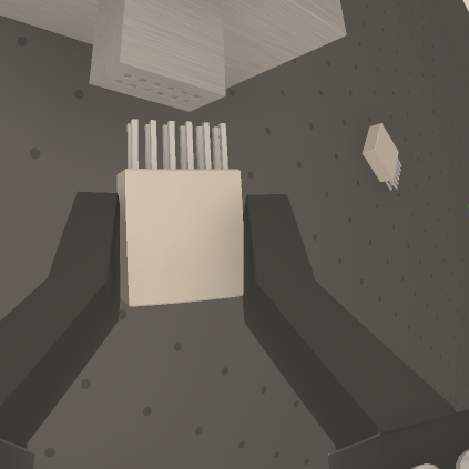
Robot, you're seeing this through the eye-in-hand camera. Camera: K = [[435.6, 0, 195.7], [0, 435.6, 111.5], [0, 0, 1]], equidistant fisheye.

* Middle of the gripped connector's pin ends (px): x=176, y=123
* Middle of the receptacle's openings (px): x=158, y=89
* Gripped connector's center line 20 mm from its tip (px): x=180, y=228
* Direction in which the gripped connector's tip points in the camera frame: [-0.04, -0.97, 0.25]
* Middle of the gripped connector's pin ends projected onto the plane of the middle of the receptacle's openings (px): x=177, y=80
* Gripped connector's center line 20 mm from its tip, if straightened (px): x=176, y=228
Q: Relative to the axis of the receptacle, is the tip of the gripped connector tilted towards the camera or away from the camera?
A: Towards
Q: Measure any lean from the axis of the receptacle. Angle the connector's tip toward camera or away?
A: away
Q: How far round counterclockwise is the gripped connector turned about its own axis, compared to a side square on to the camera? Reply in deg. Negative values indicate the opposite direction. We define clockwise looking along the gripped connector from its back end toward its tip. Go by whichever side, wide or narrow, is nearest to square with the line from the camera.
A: -18
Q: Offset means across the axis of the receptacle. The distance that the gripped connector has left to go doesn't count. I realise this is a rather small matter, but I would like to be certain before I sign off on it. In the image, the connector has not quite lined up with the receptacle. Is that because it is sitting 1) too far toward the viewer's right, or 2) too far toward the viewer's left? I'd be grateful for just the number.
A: 1
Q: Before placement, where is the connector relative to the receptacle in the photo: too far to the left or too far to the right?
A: It's too far to the right.
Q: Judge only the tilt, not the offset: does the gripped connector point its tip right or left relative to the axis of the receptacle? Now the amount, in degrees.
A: 2° left
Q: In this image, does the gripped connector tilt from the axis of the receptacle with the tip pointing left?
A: Yes
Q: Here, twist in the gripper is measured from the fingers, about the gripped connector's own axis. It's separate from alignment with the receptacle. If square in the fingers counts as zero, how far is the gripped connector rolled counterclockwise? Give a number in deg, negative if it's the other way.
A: -18
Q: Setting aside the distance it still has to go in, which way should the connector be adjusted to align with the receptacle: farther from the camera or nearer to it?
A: Farther
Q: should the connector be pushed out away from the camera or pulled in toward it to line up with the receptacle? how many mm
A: pushed out away from the camera, 5.2 mm
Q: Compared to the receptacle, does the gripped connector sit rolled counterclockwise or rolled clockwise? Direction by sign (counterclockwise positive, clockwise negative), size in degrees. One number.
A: 19
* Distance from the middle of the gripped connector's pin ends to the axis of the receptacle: 6.4 mm
